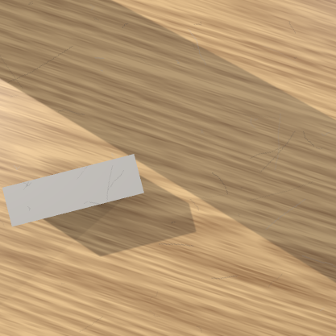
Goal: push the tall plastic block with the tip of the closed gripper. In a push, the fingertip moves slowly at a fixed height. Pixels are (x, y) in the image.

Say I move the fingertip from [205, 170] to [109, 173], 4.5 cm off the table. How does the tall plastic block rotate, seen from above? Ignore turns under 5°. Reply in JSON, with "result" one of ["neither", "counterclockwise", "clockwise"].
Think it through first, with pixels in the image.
In the image, it goes mostly left.
The center of mass is at [77, 190].
The push's line passes above the center of mass.
Pushing left, above the center of mass, turns it counterclockwise.
Answer: {"result": "counterclockwise"}
